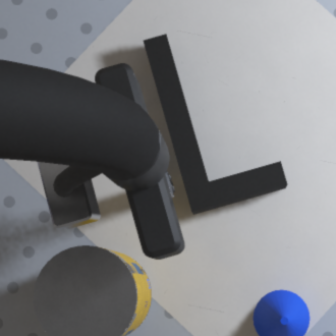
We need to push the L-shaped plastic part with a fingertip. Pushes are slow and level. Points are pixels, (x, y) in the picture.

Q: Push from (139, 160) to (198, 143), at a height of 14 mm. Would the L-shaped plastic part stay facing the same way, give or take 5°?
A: Yes.
